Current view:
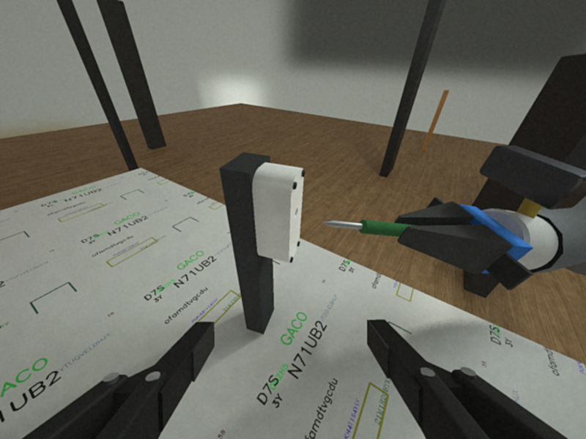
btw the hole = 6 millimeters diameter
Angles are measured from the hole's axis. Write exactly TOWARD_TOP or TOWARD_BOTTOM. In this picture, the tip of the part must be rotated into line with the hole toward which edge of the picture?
TOWARD_TOP

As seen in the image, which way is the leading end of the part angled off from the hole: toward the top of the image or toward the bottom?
bottom

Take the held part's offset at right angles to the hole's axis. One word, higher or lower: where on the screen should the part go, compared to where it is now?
higher

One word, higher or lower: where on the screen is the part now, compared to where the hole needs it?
lower

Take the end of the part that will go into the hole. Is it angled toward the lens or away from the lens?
Toward the lens
